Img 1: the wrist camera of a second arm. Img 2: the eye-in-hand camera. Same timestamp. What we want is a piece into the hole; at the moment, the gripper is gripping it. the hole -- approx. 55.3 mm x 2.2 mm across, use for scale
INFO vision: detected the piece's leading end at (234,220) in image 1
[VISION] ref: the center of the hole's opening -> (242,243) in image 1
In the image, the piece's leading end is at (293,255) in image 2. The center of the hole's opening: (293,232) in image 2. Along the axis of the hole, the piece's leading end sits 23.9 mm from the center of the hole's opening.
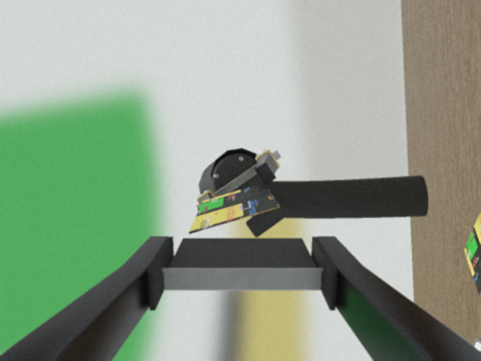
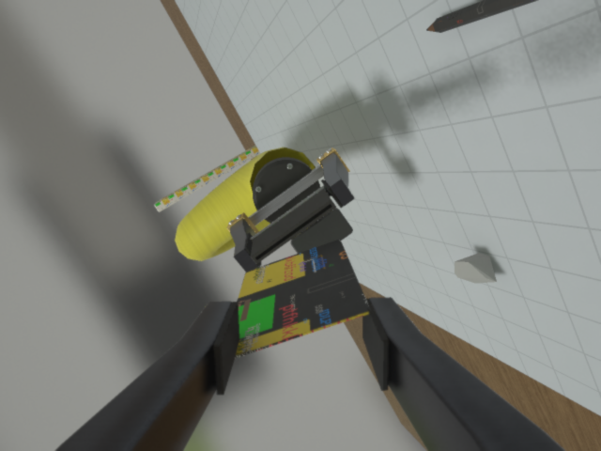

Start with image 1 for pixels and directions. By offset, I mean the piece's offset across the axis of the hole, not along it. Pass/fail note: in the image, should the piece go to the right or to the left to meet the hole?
To the right
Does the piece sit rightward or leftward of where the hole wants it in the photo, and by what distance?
Leftward, 5.0 mm
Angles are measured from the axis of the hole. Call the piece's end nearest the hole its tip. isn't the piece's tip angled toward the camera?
yes
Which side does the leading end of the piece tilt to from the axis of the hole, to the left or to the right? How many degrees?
1° right
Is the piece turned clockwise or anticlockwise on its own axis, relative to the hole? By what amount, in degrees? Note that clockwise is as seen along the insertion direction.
16° clockwise
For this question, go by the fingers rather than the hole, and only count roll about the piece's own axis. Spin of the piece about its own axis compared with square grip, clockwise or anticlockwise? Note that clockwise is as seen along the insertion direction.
anticlockwise
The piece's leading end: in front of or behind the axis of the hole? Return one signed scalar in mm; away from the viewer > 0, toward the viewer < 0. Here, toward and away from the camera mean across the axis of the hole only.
-4.1
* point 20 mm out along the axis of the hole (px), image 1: (242,229)
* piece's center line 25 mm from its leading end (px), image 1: (234,209)
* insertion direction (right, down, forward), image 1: [0.00, 0.18, -0.98]
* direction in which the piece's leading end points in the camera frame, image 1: [0.03, 0.14, -0.99]
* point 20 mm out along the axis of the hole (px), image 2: (295,242)
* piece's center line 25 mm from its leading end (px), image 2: (293,272)
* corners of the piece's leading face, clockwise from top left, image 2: (248,270), (337,239), (338,241), (248,271)
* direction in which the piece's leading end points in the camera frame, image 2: [-0.03, -0.24, 0.97]
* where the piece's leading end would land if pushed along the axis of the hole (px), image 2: (291,242)
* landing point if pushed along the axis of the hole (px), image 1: (232,235)
